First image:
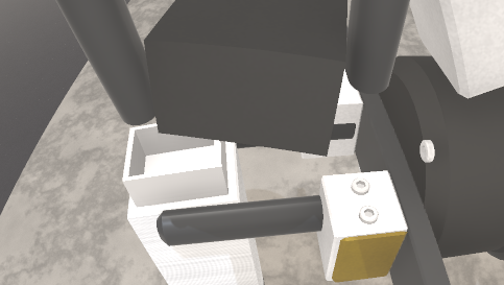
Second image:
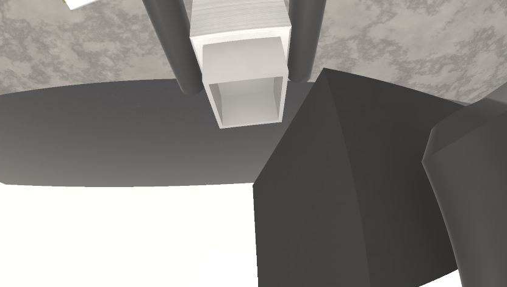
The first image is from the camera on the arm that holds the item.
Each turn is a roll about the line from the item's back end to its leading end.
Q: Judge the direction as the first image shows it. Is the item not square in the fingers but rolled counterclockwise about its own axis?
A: No

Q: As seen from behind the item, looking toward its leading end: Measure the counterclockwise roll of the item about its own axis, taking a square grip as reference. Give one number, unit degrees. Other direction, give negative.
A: -15

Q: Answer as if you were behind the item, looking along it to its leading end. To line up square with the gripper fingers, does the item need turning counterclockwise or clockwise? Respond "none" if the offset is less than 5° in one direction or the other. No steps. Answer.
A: Counterclockwise

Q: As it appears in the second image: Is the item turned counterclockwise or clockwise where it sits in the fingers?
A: Clockwise
